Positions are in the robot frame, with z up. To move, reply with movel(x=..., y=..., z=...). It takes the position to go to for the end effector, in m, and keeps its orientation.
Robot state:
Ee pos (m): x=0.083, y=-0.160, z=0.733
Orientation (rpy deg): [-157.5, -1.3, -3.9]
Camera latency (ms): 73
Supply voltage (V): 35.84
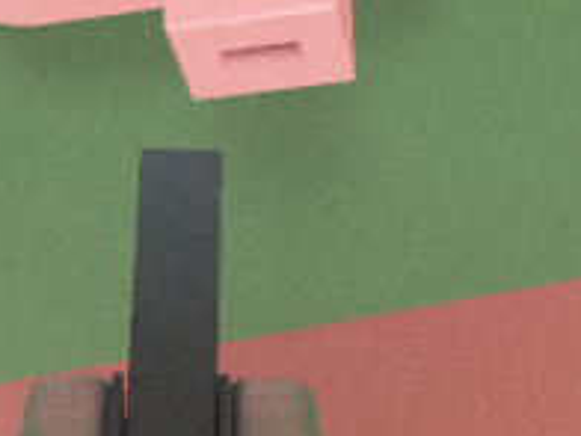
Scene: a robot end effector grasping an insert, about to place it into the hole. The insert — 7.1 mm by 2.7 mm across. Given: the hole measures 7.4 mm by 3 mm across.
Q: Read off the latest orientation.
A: [-157.5, -1.3, -3.9]

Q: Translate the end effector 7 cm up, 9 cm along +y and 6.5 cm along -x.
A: movel(x=0.018, y=-0.070, z=0.803)

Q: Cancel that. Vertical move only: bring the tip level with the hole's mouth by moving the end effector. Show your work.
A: Now at x=0.083, y=-0.160, z=0.733
Move by x=0.000, y=0.000, z=-0.010
x: 0.083 + 0.000 = 0.083
y: -0.160 + 0.000 = -0.160
z: 0.733 - 0.010 = 0.723
=> movel(x=0.083, y=-0.160, z=0.723)
